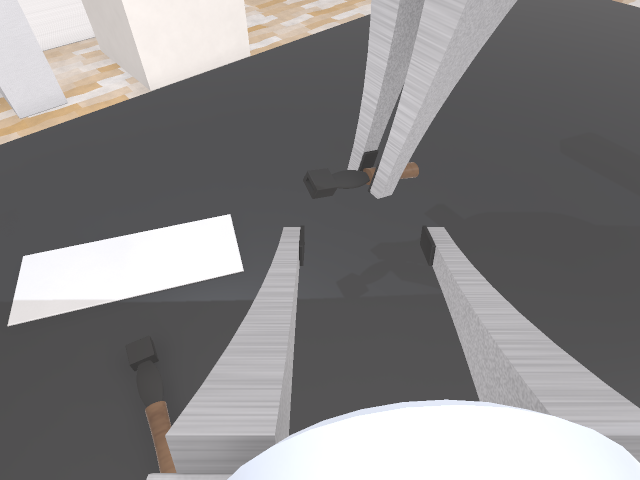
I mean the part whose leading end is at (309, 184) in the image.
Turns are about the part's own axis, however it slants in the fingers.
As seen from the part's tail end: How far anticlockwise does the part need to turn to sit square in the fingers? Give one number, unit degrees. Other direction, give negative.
-17
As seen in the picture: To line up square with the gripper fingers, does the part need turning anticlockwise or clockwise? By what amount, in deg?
anticlockwise, 17°
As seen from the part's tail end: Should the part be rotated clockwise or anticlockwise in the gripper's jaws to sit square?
clockwise
